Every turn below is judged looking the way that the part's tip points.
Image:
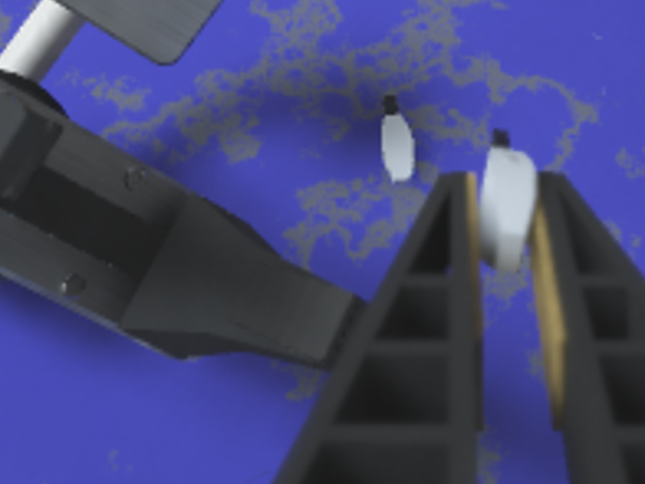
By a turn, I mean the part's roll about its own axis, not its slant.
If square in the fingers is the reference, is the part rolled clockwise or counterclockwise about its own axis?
Clockwise
